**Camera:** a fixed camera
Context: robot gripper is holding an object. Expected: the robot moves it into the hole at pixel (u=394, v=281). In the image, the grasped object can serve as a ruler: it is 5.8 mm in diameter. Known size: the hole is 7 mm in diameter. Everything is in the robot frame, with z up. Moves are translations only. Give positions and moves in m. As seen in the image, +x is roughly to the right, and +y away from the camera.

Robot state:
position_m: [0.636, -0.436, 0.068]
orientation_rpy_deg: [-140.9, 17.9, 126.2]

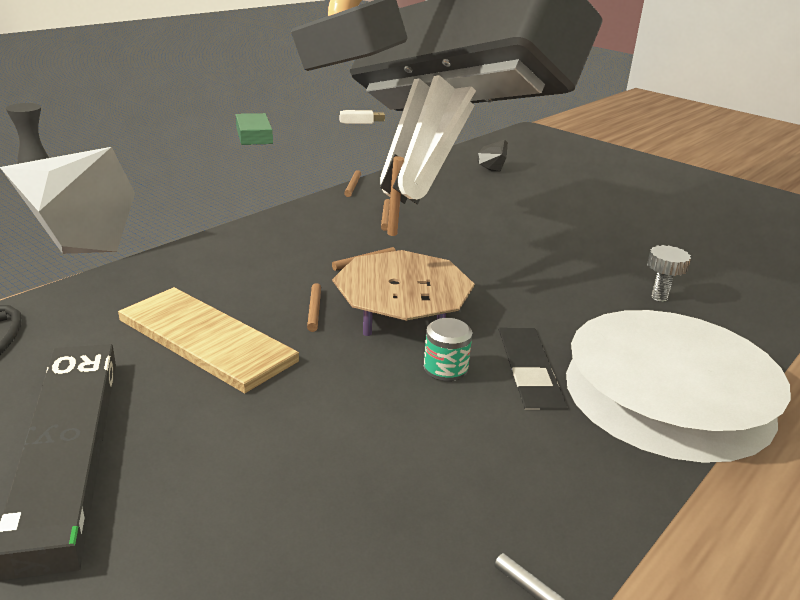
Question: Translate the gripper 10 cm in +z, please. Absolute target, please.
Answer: [0.636, -0.436, 0.168]
